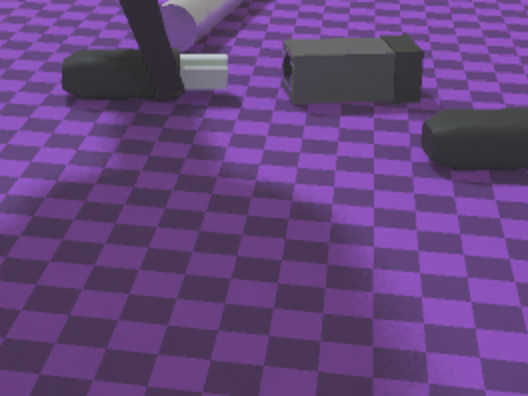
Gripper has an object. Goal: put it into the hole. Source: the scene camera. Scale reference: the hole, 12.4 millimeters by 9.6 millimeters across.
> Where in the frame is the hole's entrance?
(287,71)
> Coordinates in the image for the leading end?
(226,73)
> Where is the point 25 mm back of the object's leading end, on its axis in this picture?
(146,73)
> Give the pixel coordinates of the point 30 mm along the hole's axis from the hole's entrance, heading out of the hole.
(192,73)
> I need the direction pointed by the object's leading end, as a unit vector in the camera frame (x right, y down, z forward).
[1.00, 0.00, 0.04]
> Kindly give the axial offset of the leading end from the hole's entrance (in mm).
18.7
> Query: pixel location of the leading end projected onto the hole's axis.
(228,72)
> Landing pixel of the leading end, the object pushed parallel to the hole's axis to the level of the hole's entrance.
(285,71)
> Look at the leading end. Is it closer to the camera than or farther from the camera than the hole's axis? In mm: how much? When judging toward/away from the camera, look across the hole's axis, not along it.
Unclear from this view: probably between 2.0 mm closer and 11.0 mm farther. I'd look again from closer, or from another side.
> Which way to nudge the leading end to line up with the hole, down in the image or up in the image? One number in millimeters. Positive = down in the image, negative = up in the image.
-0.2
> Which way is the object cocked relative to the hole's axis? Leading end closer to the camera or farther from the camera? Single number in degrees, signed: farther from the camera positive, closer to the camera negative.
-5
